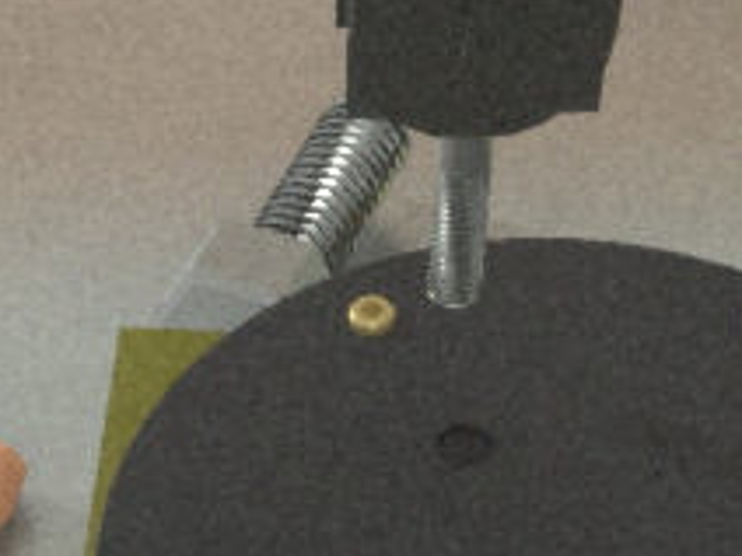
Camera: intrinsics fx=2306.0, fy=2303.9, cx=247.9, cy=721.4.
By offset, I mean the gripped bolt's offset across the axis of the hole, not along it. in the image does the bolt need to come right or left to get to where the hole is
right
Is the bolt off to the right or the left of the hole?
It's off to the left.
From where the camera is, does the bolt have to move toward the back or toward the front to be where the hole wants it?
front
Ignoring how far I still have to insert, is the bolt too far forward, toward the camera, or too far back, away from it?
It's too far back.
